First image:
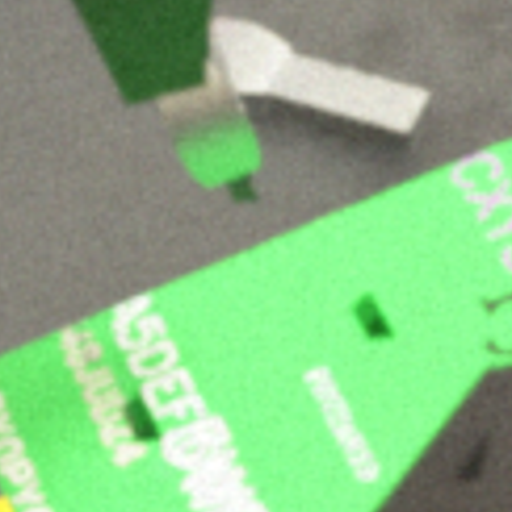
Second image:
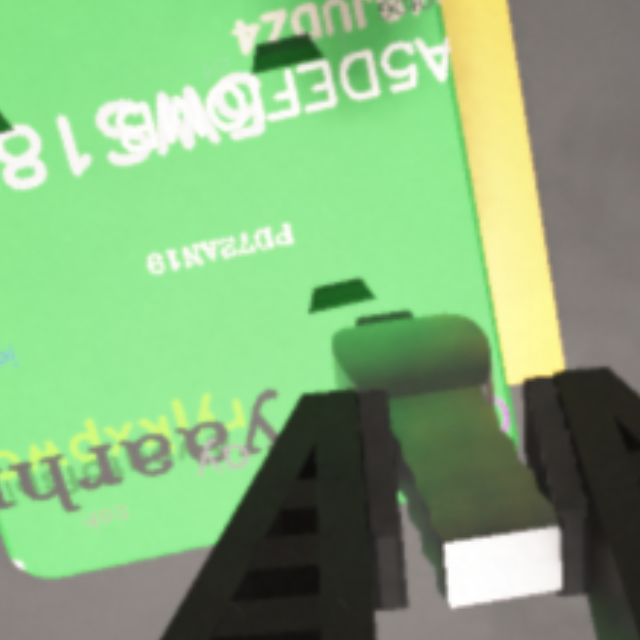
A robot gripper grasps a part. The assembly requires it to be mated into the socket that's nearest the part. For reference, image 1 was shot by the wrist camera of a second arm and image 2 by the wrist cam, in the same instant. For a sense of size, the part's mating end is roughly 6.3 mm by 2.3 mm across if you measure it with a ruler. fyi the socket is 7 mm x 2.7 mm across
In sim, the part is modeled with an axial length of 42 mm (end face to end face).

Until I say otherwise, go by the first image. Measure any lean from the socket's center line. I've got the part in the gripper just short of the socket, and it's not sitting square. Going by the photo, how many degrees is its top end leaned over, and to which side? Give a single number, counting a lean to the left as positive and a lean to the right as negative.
5°
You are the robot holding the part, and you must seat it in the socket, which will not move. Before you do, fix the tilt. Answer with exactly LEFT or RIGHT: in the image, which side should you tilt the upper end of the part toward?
RIGHT
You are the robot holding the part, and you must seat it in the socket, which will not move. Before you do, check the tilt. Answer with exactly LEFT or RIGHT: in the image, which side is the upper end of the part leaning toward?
LEFT
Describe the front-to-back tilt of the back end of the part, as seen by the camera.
Leaning away from the camera
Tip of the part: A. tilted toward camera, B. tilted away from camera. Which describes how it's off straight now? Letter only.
A
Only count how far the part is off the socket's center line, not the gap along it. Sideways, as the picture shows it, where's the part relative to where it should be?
Too far left
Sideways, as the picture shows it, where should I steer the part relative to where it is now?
Further right
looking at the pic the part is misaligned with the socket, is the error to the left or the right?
to the left
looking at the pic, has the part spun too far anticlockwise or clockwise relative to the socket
clockwise
